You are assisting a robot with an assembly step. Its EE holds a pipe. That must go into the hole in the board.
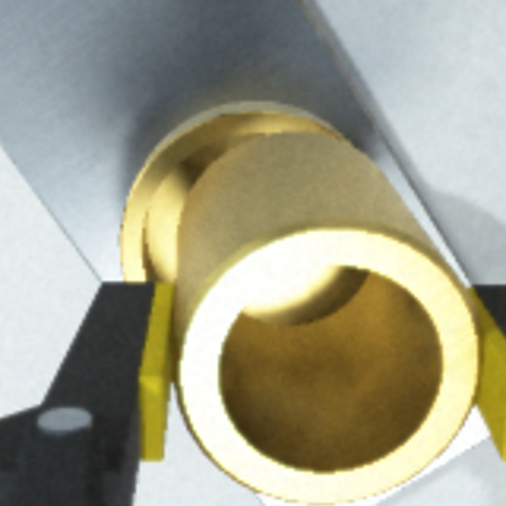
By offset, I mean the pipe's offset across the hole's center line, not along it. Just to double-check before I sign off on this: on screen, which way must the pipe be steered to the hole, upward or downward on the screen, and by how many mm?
Downward, 3.0 mm
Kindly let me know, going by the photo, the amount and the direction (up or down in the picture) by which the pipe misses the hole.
Up, 3.0 mm
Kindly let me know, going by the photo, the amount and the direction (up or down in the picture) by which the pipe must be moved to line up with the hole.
Down, 3.0 mm
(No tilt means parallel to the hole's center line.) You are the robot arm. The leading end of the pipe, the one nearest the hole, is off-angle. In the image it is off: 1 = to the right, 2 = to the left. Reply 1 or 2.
2
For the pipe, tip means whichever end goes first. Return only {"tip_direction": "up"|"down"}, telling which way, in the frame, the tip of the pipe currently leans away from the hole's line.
{"tip_direction": "up"}
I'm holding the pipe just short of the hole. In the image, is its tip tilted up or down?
Up
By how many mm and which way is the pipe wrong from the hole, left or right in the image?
5.0 mm right
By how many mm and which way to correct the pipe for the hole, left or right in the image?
5.0 mm left
